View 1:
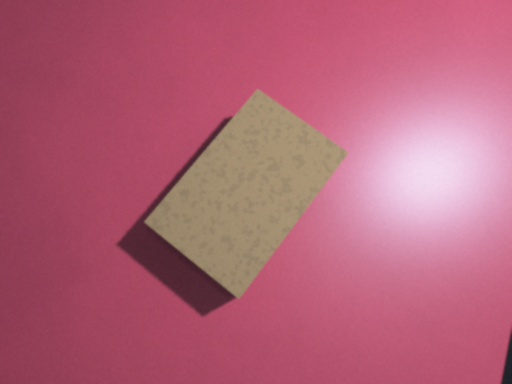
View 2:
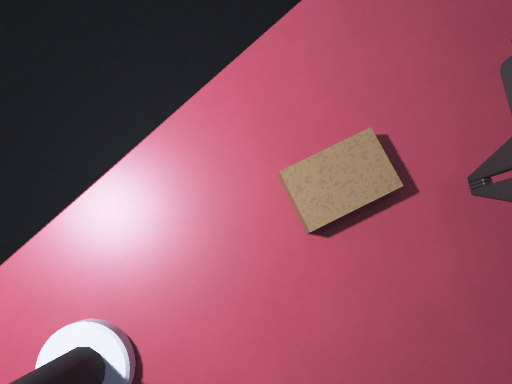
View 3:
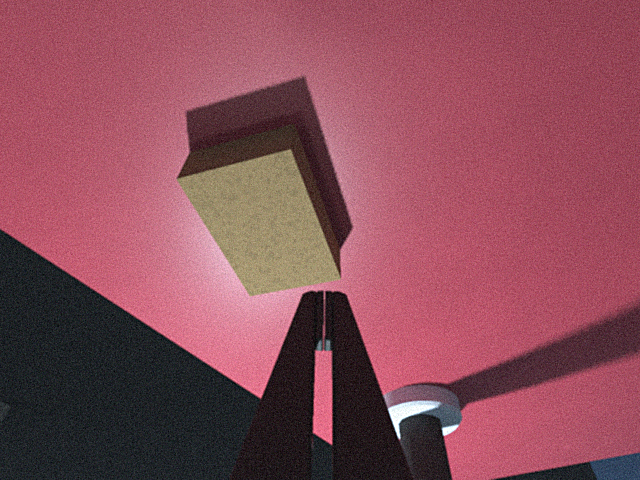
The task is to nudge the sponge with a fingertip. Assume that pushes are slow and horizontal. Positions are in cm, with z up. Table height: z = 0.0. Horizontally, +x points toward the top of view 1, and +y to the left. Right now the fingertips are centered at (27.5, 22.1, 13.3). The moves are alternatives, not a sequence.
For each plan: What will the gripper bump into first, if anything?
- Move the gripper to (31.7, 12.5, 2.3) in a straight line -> The sponge
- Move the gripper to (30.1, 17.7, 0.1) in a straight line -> The sponge
